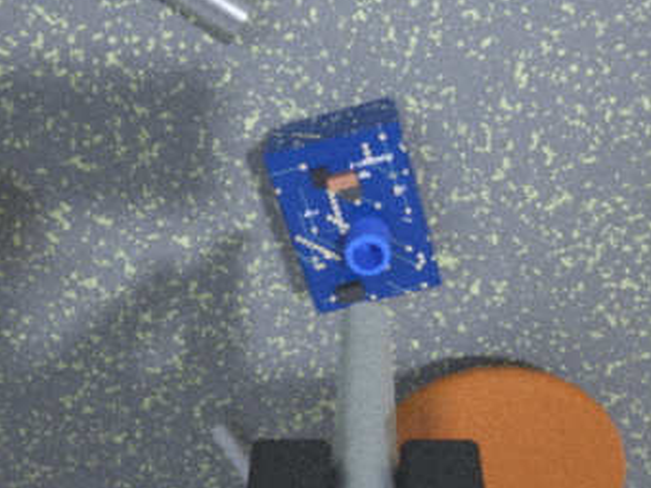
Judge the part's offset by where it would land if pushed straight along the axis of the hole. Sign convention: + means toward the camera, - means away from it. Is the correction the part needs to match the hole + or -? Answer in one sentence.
The correction is -.
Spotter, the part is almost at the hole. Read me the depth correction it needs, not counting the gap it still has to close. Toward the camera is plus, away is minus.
-24.2 mm
